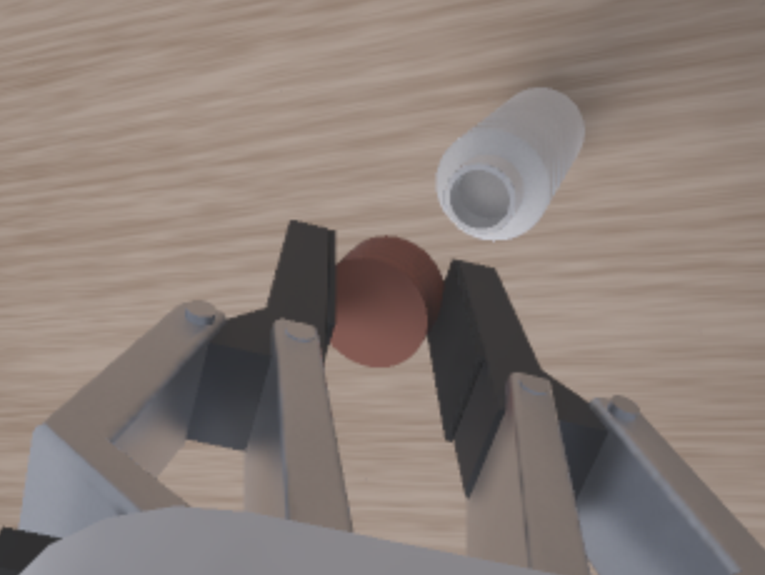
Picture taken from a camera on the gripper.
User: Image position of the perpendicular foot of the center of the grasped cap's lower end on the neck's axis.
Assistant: (432, 253)

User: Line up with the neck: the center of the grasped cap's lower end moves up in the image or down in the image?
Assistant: up

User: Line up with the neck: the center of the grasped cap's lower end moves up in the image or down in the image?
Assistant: up

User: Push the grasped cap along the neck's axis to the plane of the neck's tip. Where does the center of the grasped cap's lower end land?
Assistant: (445, 229)

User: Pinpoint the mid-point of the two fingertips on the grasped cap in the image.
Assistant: (382, 282)

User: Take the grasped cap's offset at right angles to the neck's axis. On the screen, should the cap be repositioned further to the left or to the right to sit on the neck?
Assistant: It should be repositioned further to the right.

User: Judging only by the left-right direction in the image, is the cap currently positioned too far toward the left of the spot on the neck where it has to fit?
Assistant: Yes

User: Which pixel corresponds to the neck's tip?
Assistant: (479, 199)

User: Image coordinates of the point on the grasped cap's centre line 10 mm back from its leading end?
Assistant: (376, 305)

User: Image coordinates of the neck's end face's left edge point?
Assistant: (443, 196)

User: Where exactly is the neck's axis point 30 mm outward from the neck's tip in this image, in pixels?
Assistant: (449, 233)

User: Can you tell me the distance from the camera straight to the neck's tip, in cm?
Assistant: 21.9 cm

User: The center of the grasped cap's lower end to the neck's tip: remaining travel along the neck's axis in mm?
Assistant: 44 mm

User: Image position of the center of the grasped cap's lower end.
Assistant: (392, 287)

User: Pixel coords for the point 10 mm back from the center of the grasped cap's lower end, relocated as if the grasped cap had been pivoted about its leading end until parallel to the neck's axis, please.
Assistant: (376, 304)
